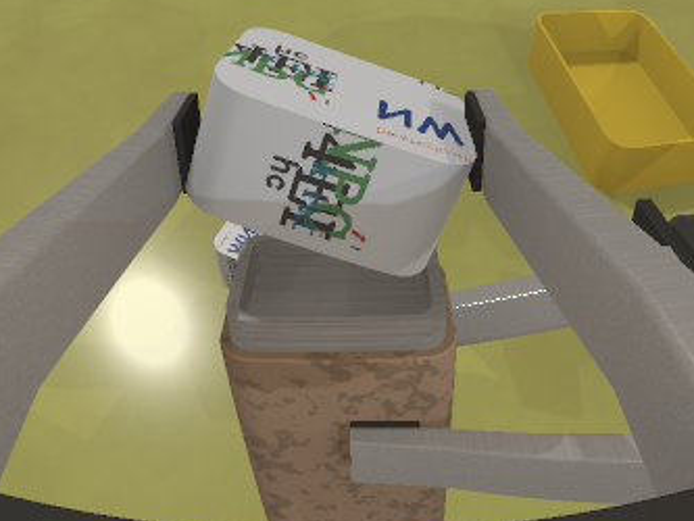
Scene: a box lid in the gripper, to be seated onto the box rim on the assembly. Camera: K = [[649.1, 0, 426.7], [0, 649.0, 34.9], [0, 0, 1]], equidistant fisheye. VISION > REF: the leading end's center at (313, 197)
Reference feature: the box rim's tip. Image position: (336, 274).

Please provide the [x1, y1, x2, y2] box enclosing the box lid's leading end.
[174, 122, 426, 285]
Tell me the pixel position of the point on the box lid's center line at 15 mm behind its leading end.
(335, 137)
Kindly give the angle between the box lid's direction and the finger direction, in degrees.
89
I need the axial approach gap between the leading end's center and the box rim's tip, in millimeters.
13
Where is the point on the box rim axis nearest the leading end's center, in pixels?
(333, 223)
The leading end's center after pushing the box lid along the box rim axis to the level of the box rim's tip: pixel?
(317, 247)
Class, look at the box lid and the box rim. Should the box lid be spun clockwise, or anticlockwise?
anticlockwise
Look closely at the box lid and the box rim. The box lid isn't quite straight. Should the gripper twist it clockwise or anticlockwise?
anticlockwise
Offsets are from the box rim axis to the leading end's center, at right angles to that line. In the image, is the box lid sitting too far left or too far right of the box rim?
Left
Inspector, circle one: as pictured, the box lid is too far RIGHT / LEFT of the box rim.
Left
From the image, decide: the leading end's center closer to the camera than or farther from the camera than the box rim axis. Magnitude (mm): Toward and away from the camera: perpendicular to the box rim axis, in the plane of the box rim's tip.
10 mm farther
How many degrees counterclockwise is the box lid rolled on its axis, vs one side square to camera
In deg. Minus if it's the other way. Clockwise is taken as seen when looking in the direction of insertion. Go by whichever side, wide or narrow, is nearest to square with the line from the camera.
2
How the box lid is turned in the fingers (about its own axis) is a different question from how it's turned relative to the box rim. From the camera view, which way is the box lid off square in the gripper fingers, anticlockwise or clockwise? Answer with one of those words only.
clockwise
